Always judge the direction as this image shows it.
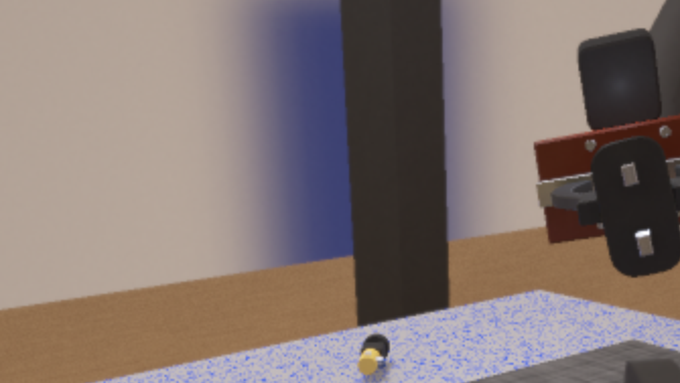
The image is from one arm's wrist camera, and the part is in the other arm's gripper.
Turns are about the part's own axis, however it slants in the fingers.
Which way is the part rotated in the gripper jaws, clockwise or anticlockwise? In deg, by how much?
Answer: 4° anticlockwise
